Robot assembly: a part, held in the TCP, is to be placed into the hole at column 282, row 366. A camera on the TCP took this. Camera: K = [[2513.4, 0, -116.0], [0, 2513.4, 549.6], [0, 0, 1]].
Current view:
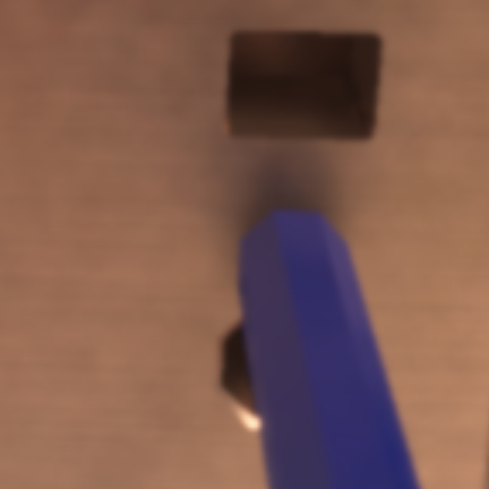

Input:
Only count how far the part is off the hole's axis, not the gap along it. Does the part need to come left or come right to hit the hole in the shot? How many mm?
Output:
Left, 2 mm
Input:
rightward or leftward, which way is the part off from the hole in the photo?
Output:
rightward
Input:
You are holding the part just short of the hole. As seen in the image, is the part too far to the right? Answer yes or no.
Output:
Yes
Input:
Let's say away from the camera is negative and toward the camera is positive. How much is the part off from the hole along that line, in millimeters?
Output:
+7 mm
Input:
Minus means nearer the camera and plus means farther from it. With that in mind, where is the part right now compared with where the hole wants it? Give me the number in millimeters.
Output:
-7 mm
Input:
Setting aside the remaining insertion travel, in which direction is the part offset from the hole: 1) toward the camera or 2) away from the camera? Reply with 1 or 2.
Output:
1
